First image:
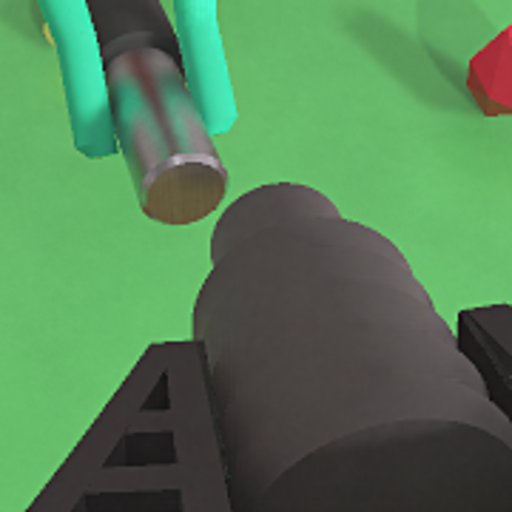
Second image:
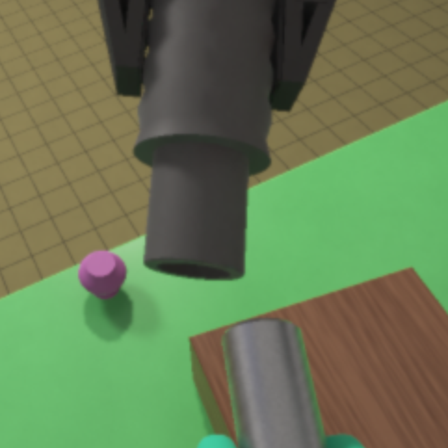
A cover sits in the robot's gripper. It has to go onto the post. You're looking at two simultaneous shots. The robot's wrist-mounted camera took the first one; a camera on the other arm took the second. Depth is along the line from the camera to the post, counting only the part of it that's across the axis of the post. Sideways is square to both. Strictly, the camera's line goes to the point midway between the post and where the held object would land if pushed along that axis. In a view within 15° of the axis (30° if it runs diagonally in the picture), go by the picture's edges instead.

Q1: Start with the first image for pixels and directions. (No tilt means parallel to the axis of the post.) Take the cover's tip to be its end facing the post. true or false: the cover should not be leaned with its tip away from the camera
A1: true

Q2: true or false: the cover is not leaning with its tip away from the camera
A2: false

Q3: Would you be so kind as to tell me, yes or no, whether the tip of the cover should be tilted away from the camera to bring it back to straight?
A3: No

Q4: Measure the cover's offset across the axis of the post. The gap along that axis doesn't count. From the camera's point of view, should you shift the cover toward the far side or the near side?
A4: The near side

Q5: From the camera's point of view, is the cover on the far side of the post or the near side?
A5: The far side

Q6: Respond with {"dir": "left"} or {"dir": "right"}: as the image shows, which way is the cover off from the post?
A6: {"dir": "right"}

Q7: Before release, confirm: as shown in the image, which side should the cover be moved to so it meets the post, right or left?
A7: Left

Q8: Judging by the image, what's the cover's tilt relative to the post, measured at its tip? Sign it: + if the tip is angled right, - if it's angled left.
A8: 3°

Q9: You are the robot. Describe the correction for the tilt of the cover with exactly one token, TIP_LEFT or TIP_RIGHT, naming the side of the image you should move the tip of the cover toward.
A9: TIP_LEFT
